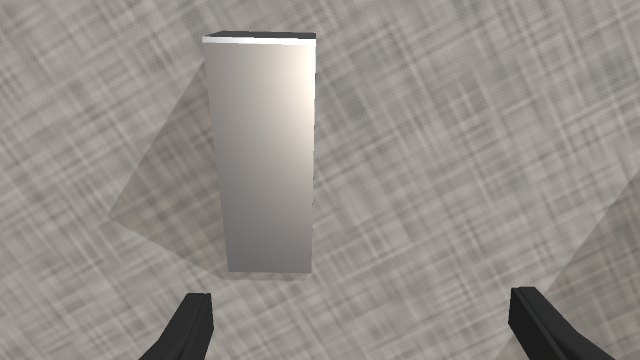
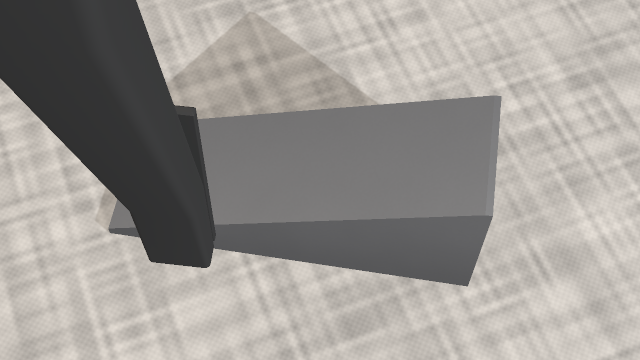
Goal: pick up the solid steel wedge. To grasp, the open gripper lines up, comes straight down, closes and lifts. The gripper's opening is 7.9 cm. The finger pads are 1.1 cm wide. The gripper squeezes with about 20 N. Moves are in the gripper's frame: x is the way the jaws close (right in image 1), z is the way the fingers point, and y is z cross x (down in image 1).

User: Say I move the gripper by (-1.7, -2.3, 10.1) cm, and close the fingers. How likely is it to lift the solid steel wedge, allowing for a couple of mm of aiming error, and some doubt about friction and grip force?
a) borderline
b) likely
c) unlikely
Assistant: b

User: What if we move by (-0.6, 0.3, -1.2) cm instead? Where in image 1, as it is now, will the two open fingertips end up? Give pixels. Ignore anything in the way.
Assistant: (179, 347) and (499, 341)

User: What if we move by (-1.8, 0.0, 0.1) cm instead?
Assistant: (147, 310) and (442, 305)
